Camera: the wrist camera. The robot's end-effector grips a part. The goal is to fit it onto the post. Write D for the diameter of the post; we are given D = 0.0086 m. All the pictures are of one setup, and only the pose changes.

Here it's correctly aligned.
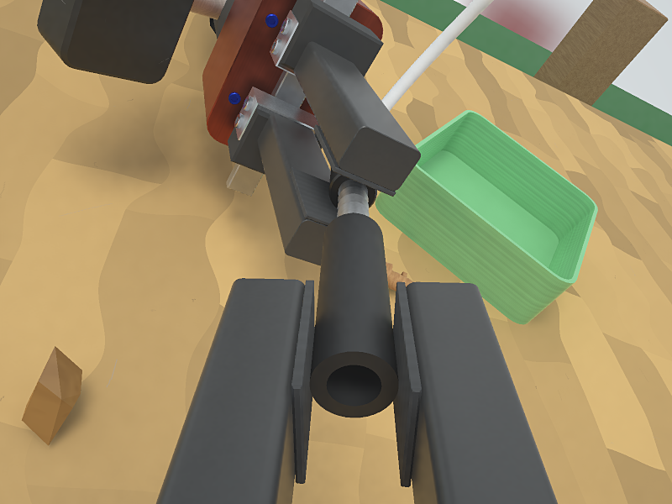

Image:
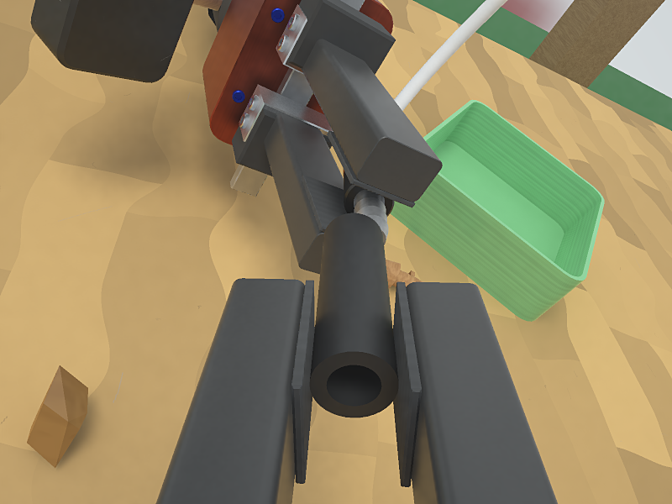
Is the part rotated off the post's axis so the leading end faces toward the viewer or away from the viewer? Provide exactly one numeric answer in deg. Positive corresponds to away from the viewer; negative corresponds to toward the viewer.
+2

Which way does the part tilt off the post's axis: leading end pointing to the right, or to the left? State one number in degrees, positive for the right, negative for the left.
+1

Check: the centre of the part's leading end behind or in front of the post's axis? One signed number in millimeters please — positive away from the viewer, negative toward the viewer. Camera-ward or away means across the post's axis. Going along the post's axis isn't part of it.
-0.6

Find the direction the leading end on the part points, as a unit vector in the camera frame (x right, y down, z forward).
[0.03, -0.49, 0.87]

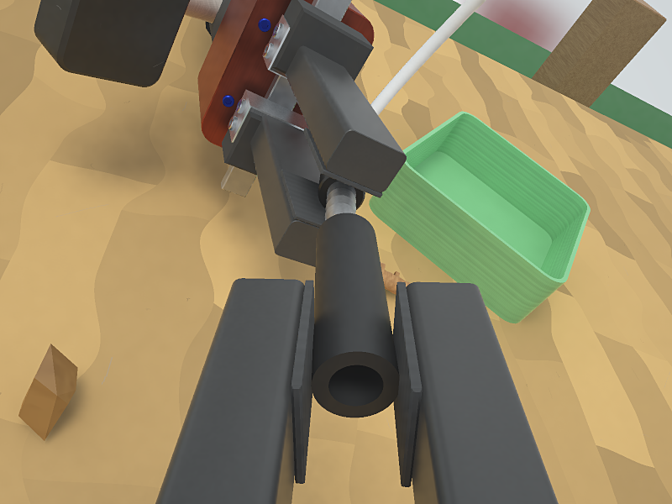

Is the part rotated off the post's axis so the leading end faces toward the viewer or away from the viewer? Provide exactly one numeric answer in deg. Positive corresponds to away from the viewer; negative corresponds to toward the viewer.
0

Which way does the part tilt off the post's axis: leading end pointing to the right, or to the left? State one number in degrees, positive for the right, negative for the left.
-2

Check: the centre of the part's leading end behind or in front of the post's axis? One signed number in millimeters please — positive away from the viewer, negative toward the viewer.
-2.0

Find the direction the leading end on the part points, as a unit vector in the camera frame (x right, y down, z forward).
[-0.01, -0.49, 0.87]

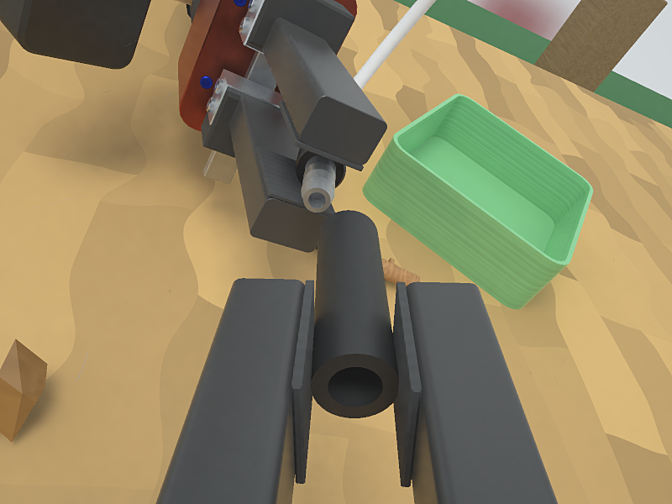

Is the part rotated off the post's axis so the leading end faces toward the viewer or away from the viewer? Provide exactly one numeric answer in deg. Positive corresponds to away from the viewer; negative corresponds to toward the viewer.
-1

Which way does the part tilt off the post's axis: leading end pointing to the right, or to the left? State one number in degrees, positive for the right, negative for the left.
-1

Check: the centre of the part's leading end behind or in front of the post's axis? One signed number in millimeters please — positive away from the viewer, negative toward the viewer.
+7.1

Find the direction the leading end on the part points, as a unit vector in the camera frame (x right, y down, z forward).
[0.00, -0.51, 0.86]
